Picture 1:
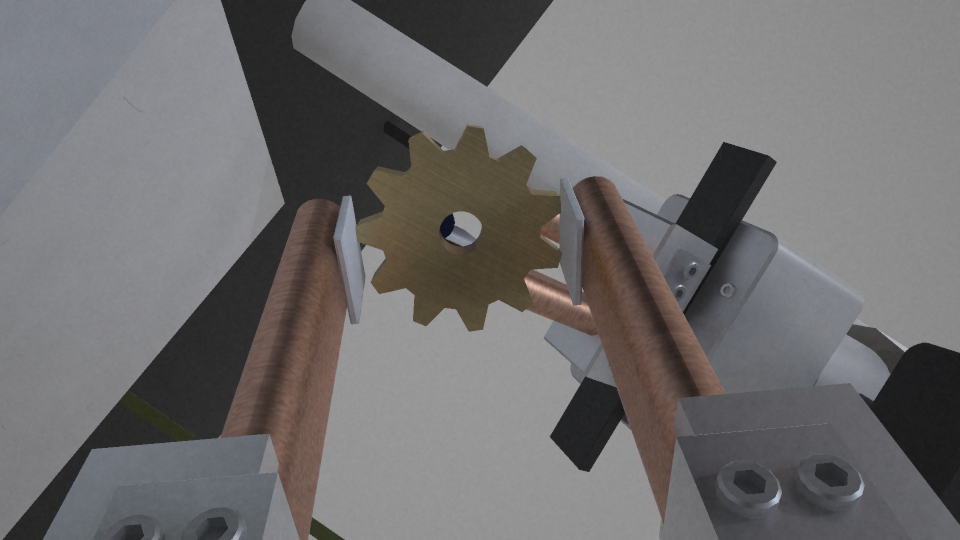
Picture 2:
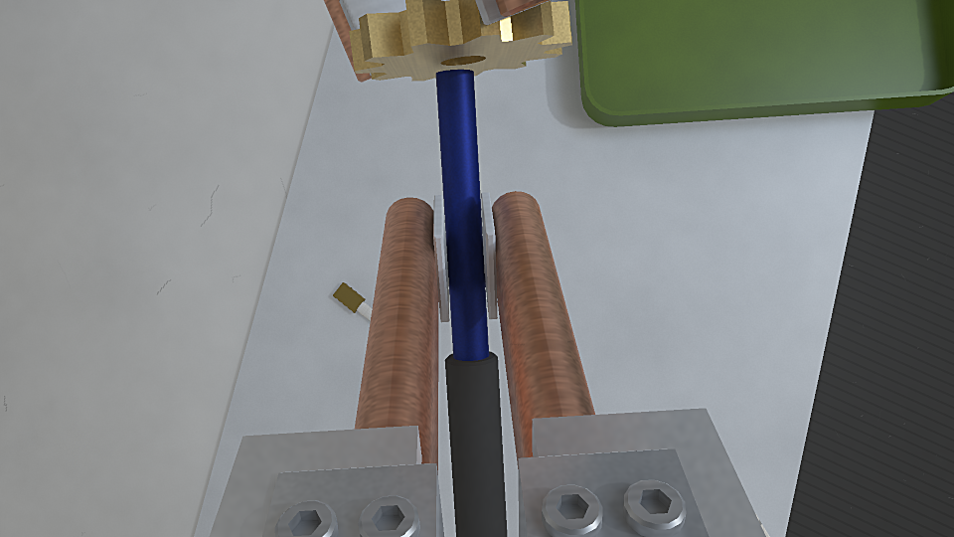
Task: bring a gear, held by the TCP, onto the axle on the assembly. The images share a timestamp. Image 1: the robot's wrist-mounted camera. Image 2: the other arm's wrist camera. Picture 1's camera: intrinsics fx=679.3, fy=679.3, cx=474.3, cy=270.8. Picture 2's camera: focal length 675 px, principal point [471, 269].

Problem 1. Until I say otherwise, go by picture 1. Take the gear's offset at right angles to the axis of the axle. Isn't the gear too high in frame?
No

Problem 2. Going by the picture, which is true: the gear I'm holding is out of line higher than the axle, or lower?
lower

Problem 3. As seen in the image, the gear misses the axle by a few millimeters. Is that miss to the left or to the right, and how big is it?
To the right, 5.0 mm

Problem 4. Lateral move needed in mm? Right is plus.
-5.0 mm

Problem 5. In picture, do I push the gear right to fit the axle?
No

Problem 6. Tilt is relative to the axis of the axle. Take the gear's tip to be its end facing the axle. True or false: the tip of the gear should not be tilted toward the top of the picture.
True

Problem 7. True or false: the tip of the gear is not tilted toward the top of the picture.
False

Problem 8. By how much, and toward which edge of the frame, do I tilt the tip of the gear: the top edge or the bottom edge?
3° toward the bottom edge

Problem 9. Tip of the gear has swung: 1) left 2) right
2

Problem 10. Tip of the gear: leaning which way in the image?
Right
